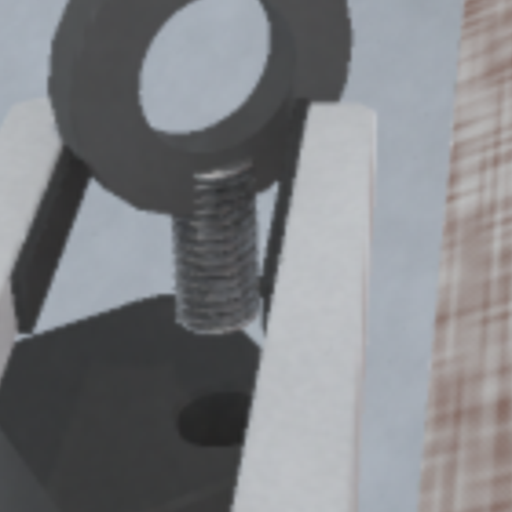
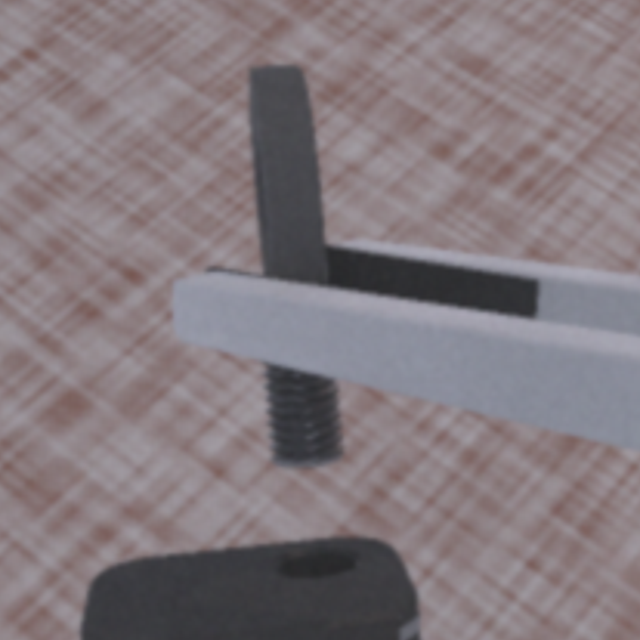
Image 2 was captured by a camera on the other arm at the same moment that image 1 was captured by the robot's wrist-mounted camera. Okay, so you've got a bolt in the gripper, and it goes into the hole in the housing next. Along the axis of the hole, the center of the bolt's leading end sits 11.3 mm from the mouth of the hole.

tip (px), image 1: (218, 312)
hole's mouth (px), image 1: (222, 414)
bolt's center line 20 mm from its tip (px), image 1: (209, 119)
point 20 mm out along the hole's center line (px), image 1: (214, 230)
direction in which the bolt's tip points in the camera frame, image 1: [-0.02, 0.95, 0.32]
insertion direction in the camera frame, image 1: [-0.02, 0.94, 0.33]
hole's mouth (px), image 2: (315, 562)
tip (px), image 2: (307, 459)
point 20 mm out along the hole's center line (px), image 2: (300, 377)
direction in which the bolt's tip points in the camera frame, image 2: [0.05, 0.96, 0.28]
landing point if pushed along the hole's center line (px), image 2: (316, 562)
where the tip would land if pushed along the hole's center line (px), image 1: (223, 414)
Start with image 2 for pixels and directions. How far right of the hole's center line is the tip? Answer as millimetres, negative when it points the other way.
0.0
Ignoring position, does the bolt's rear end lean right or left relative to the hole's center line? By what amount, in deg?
0°
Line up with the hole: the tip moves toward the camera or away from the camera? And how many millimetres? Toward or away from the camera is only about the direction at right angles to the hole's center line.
0.0 mm
